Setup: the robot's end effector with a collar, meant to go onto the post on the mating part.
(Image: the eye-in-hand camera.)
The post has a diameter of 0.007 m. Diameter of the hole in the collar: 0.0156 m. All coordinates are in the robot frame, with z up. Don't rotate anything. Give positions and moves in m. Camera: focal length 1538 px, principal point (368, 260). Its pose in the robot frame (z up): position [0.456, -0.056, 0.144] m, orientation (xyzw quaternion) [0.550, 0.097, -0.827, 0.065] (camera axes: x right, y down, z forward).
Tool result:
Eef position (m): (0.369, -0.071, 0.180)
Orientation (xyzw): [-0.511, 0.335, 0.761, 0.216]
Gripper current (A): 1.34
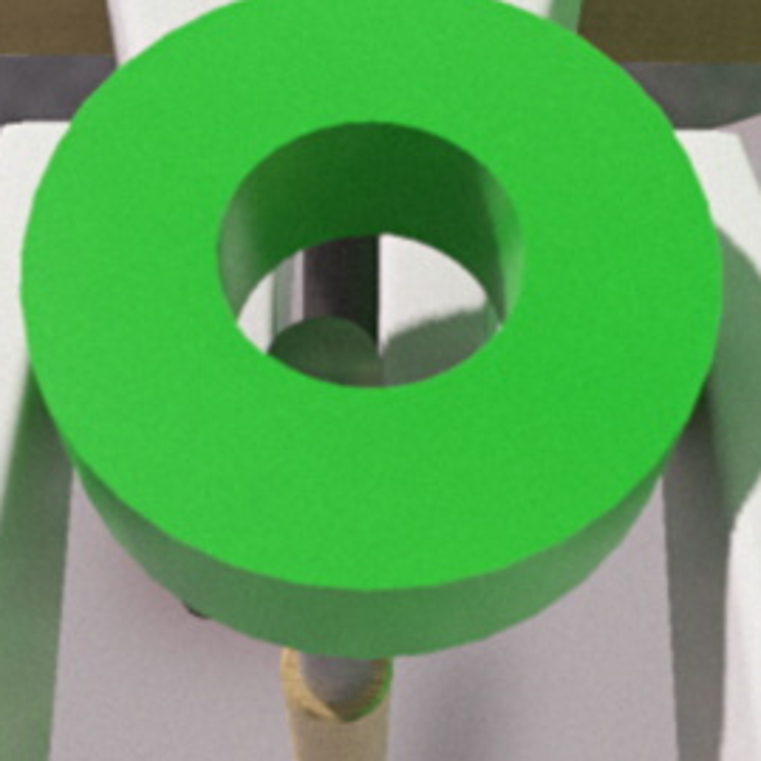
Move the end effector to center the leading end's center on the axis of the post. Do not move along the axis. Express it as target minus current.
(0.001, 0.000, 0.002)
